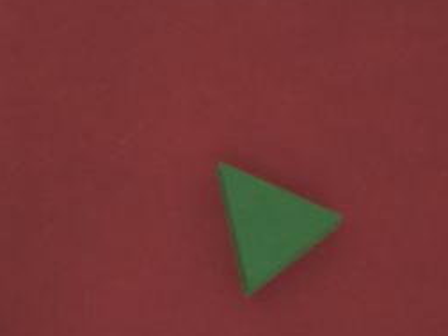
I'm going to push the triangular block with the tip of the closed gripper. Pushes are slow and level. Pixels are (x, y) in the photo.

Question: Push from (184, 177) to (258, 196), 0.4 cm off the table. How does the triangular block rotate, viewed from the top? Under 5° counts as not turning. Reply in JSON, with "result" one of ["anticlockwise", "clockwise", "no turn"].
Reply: {"result": "clockwise"}

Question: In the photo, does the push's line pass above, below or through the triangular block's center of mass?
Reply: Above it

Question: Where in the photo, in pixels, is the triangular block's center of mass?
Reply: (267, 223)

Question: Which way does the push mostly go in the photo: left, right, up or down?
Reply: right
